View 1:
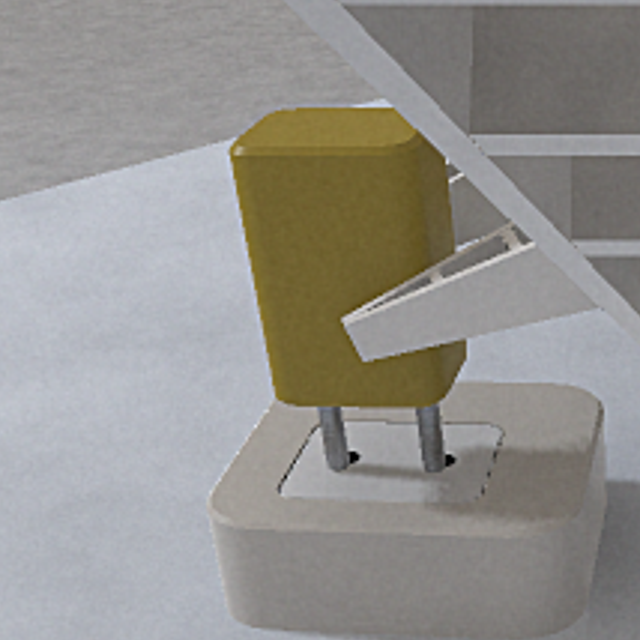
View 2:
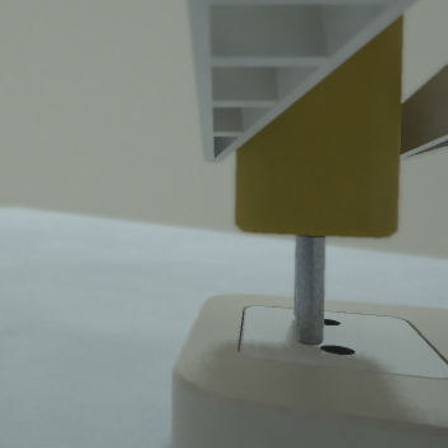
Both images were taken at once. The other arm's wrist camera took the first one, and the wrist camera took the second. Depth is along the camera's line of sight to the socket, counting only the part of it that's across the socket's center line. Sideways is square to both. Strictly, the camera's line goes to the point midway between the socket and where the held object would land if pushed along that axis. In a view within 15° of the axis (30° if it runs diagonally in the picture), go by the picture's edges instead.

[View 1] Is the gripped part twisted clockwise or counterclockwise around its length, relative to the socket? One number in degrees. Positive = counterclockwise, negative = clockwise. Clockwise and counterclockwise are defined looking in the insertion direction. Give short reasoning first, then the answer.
Across its lower end, its midline runs from [328, 466] to [445, 469]
Matched to the socket, that would run from [328, 467] to [446, 468]
So it's rolled about 2° clockwise
So: -2

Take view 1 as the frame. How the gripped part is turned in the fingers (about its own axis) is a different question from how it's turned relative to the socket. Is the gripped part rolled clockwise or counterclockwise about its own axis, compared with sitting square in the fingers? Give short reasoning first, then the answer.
Across its lower end, its midline runs from [328, 466] to [445, 469]
Square in the fingers, that would run from [326, 478] to [446, 457]
So it's rolled about 23° clockwise
So: Clockwise

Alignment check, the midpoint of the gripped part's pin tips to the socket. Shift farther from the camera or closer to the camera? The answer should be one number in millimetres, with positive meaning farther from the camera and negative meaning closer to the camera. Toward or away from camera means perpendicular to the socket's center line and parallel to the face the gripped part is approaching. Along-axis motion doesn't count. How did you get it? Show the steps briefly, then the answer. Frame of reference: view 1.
View 1: lower end at [387, 467], socket at [394, 459]
View 2: lower end at [307, 329], socket at [331, 334]
Let g be the gap along the axis, d the offset away from view 1's camera, and s the offset to the right in view 1
s ≈ -1.6 mm
In view 1 it looks -1.4 mm out along the axis: 0.88 g + 0.48 d = -1.4
In view 2 it looks -4.0 mm across the axis (right is positive): 0.92 d + 0.39 s = -4.0
Solving: g = 0.4 mm, d = -3.7 mm
So: 3.7

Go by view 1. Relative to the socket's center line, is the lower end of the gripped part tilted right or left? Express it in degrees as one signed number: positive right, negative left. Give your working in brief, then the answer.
Lower end at [387, 467]
50 mm back along its center line: [349, 217]
If it were straight, that would be at [356, 217]
The difference has a component of 6.8 px left
At about 5.84 px/mm, that's 6.8 / 5.84 = 1.2 mm
Its top leans asin(1.2 / 50) = 1° that way, so its lower end points right
So: 1

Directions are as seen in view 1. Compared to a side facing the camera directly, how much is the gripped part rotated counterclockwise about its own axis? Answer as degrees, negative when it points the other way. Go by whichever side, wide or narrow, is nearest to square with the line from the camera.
-20

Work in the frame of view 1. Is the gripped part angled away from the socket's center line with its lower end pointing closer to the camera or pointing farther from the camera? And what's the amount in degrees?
0 deg
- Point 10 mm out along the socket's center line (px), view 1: [389, 413]
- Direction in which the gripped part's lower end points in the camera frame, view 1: [0.05, 0.87, 0.50]
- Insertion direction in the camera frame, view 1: [0.02, 0.87, 0.50]
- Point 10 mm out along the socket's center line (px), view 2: [332, 280]
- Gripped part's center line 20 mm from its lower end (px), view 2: [309, 223]
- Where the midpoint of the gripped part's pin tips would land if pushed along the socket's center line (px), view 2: [307, 331]
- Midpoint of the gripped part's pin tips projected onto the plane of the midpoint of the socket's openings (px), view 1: [387, 469]

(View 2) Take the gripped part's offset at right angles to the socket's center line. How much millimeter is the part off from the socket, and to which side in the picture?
4.0 mm to the left
